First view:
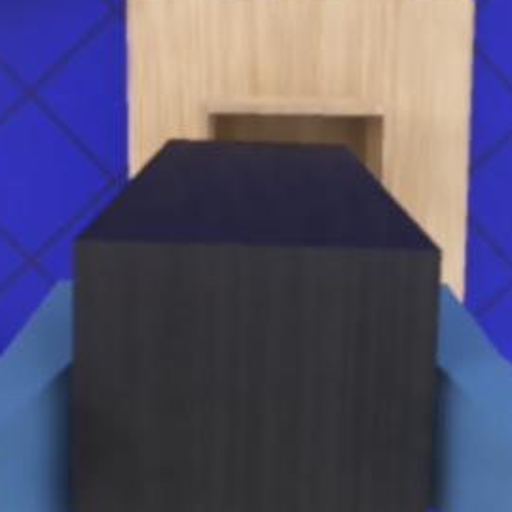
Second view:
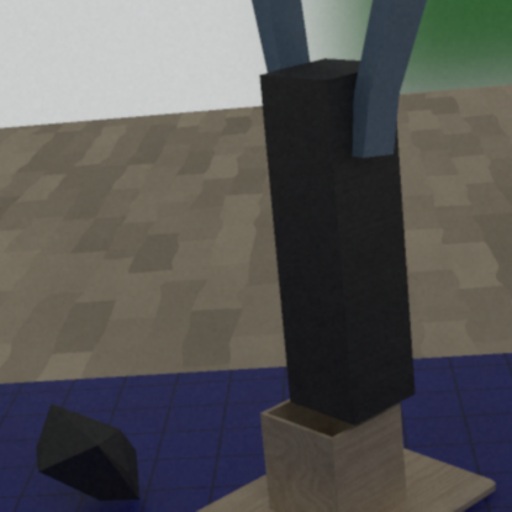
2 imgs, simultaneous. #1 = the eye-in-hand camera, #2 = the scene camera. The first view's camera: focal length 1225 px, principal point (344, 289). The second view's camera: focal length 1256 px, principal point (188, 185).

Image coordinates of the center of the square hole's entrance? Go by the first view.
(295, 201)

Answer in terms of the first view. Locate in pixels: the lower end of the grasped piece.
(255, 227)

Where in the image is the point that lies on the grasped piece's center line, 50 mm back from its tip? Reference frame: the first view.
(255, 278)

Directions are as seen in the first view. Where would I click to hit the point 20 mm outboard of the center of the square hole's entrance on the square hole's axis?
(299, 216)

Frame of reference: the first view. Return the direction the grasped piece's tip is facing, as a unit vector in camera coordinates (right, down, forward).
[-0.07, -0.19, 0.98]

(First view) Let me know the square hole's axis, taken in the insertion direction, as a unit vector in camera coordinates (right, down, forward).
[-0.07, -0.19, 0.98]

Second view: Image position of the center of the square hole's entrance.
(329, 408)

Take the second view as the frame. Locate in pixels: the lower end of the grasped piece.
(352, 398)

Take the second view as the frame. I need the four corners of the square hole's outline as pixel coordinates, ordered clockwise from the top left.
(266, 412), (327, 382), (394, 404), (332, 437)

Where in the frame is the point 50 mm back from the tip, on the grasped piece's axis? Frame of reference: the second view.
(341, 264)

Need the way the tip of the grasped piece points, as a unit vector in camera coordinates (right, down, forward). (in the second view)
[0.11, 0.96, 0.25]

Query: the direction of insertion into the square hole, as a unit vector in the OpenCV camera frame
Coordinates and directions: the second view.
[0.11, 0.96, 0.25]

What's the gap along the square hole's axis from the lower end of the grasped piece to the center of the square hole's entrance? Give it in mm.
5 mm

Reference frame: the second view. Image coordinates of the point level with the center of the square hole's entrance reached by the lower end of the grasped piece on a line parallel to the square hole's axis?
(353, 409)

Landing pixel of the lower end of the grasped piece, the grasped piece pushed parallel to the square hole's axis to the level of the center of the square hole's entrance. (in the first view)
(255, 224)

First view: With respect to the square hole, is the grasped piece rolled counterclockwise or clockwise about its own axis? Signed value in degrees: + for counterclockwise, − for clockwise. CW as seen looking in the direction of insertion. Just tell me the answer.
-1

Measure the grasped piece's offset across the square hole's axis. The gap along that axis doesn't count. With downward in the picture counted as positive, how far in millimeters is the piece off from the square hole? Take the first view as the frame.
+4 mm

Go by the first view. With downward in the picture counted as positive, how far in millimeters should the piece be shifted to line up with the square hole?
-4 mm

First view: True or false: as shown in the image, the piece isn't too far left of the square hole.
False

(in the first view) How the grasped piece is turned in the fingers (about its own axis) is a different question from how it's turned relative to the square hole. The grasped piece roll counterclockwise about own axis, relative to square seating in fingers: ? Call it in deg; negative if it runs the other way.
-1

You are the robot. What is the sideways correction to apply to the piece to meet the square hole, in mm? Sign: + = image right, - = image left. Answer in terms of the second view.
-8 mm

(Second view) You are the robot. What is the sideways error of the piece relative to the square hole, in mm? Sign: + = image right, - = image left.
+8 mm

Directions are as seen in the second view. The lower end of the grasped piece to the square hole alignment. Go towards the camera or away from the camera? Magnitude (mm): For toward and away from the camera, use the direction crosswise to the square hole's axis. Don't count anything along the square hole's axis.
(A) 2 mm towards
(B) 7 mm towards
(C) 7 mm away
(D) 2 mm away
D

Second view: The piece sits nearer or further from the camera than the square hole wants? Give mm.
Nearer, 2 mm.
